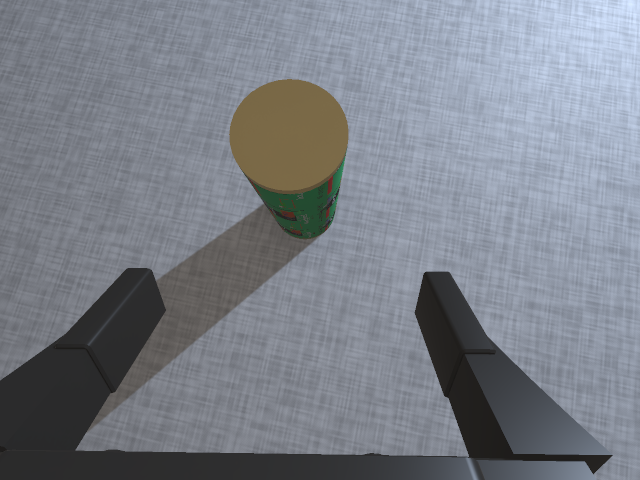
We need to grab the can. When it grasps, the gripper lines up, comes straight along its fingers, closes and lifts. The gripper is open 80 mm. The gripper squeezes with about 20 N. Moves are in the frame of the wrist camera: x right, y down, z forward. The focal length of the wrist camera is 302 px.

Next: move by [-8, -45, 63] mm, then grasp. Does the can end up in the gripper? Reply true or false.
true
